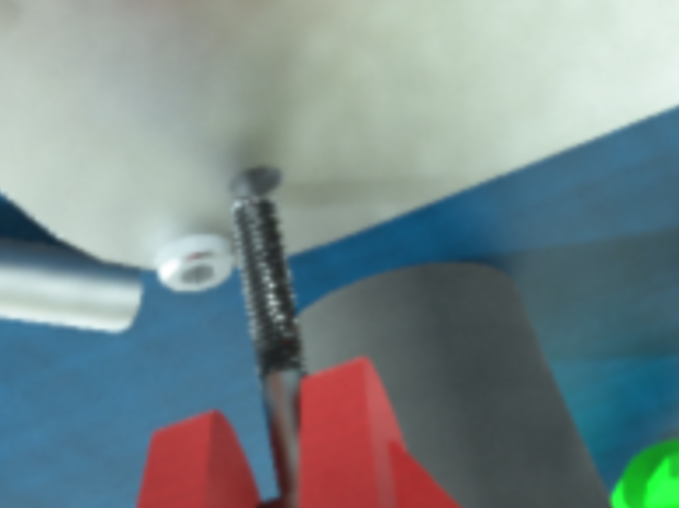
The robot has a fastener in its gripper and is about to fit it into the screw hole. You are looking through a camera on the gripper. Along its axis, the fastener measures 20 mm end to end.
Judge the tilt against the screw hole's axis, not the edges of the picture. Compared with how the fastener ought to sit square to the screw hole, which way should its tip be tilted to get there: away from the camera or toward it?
Away from the camera

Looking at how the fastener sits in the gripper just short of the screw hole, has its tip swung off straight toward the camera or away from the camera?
Its tip has swung 11.2° toward the camera.

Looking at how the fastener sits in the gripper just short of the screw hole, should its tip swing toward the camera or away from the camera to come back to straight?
Its tip should swing 11.2° away from the camera.

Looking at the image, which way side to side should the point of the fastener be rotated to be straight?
Left

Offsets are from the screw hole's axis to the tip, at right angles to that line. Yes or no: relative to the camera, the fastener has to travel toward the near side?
Yes
